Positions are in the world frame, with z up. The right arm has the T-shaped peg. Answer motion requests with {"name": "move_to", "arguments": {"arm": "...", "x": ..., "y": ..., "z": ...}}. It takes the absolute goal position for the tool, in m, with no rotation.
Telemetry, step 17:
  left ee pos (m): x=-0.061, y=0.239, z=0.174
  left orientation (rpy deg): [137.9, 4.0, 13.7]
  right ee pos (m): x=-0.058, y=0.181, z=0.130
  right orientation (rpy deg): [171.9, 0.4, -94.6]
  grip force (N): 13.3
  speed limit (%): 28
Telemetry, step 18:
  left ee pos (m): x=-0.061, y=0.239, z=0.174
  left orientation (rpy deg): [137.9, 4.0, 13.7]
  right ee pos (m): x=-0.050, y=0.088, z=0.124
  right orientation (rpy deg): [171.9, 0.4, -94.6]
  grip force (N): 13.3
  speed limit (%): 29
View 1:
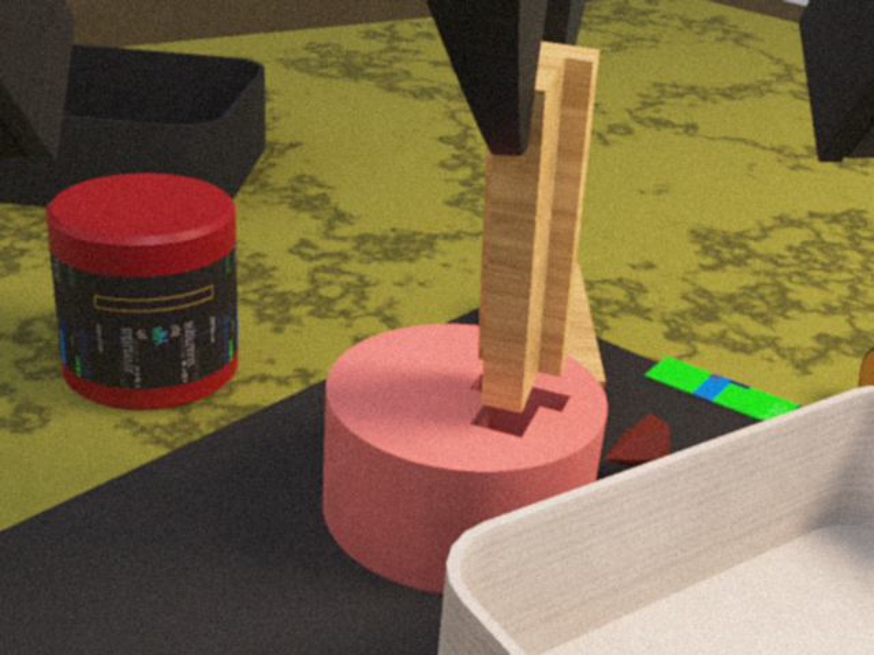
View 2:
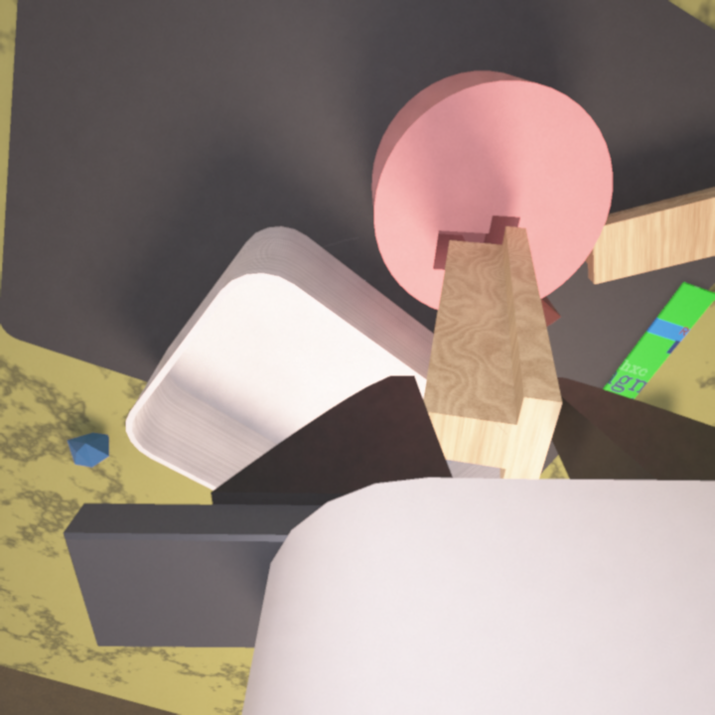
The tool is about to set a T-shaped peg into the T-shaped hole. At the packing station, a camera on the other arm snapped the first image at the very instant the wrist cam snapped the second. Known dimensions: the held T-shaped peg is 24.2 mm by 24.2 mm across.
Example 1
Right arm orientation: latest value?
[171.9, 0.4, -94.6]
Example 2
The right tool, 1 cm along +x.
{"name": "move_to", "arguments": {"arm": "right", "x": -0.040, "y": 0.088, "z": 0.124}}
